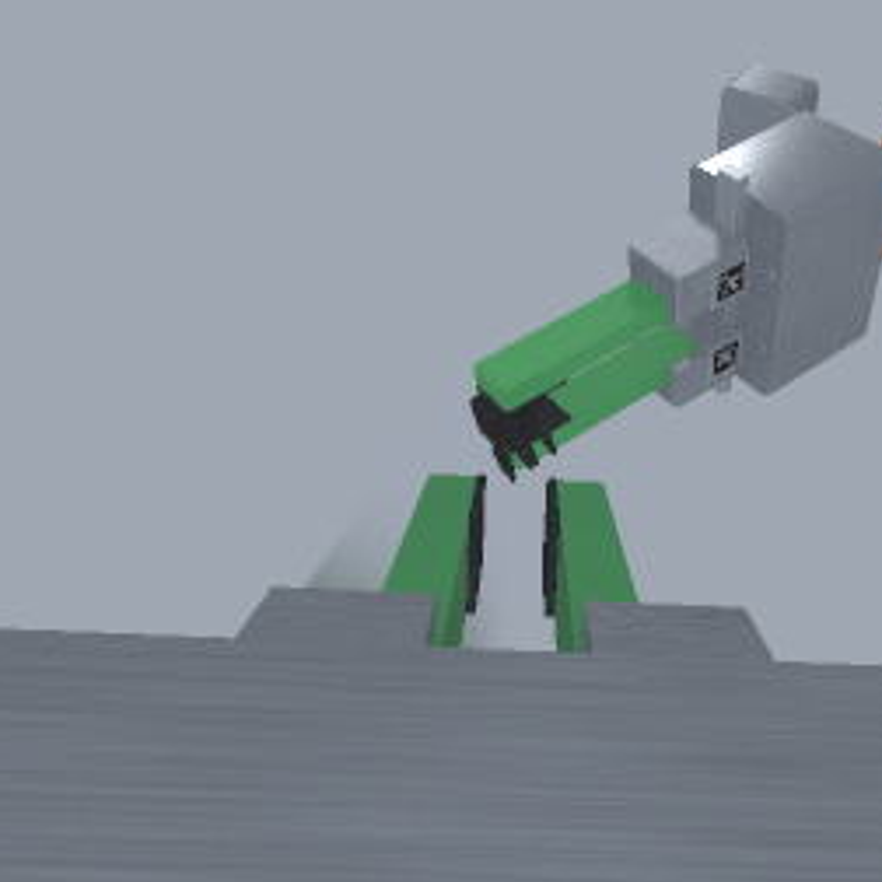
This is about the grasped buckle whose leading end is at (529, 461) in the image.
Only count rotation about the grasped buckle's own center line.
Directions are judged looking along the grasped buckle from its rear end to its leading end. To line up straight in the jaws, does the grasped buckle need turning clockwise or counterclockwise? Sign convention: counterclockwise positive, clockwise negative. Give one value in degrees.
23
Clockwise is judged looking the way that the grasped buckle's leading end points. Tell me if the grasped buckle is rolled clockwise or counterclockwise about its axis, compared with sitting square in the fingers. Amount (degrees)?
23° clockwise
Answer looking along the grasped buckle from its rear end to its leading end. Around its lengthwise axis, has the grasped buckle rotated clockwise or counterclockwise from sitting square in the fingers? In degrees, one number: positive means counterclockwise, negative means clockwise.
-23
